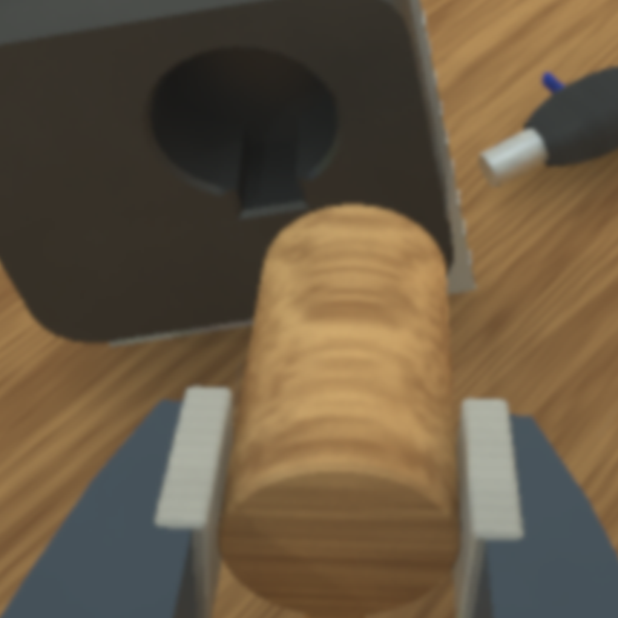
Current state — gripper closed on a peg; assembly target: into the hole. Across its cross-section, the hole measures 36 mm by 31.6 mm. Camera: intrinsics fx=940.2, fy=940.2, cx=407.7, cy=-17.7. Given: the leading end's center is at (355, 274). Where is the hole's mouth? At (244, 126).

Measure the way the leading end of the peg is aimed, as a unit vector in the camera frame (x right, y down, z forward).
[-0.01, -0.45, 0.89]
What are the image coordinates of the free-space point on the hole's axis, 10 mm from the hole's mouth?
(238, 168)
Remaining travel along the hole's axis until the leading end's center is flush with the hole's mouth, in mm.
24.9 mm
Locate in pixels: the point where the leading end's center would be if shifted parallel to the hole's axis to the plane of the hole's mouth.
(354, 160)
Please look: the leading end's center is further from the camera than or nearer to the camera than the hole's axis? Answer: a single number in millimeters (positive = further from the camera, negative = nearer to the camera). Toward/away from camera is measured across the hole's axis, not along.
+6.8
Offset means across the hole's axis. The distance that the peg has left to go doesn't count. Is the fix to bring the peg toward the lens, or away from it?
Toward the lens, 6.8 mm.
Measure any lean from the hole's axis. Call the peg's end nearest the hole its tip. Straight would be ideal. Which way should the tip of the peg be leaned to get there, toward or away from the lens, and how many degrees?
Toward the lens, 5°
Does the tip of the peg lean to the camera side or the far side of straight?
It leans to the far side, by 5°.
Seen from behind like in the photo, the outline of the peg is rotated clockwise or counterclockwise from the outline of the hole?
clockwise
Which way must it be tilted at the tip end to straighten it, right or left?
left
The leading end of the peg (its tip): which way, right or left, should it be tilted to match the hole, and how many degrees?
Left, 3°
